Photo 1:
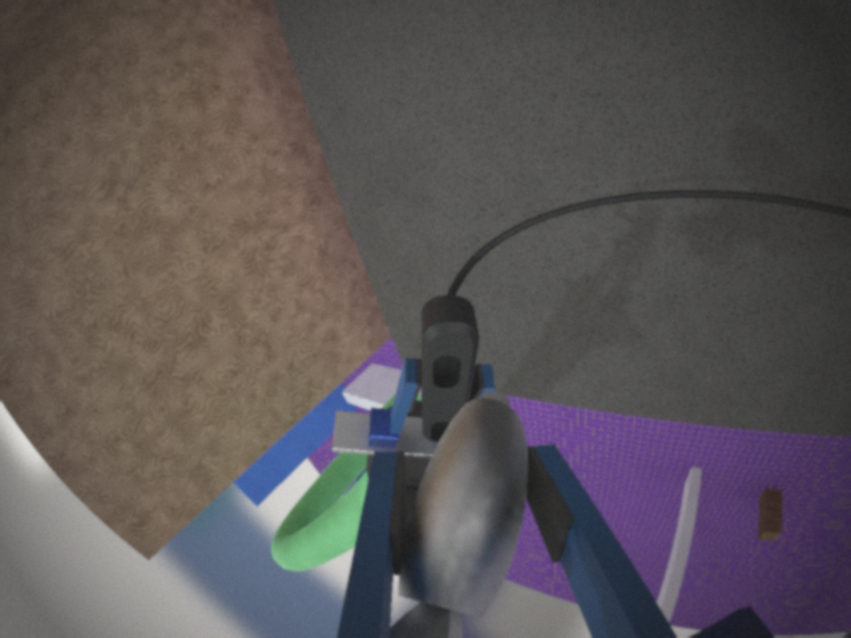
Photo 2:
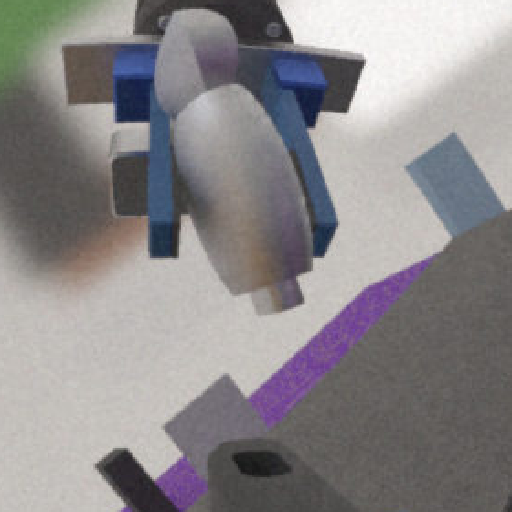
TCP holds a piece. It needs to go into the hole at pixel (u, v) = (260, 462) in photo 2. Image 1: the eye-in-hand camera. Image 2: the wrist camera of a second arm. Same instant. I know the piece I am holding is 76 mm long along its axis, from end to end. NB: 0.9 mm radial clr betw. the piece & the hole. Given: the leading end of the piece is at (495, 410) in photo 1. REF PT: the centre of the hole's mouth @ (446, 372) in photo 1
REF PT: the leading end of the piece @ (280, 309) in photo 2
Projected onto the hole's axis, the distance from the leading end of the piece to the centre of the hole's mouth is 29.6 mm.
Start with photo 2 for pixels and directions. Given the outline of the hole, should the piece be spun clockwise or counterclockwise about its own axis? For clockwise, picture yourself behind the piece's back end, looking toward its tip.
Clockwise
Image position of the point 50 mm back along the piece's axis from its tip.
(209, 112)
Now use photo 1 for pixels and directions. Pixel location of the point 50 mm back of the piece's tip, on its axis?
(441, 606)
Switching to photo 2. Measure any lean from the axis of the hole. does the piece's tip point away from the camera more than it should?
yes
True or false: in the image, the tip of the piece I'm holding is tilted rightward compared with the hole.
True
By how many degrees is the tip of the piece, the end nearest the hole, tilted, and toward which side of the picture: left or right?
17° to the right
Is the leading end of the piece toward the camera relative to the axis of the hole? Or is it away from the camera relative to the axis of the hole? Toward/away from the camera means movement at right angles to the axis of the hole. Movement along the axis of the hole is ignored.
Away
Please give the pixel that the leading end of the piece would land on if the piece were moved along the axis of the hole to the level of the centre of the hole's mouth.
(282, 435)
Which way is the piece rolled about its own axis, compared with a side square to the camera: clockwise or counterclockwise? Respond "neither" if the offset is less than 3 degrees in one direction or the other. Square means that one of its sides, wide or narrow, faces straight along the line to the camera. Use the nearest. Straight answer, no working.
Counterclockwise
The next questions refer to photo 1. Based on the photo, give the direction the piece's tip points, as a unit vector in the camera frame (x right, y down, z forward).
[0.30, -0.65, 0.70]
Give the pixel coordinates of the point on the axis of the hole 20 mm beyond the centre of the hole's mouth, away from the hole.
(450, 421)
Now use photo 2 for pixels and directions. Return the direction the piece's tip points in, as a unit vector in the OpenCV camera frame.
[0.33, 0.94, 0.09]
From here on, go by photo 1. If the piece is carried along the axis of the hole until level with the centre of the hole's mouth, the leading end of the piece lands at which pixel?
(481, 331)
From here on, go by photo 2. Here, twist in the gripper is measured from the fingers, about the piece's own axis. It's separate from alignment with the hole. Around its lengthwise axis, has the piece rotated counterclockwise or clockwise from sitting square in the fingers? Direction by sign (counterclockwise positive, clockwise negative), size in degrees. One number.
11
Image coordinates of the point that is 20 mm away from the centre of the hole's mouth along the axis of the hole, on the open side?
(258, 359)
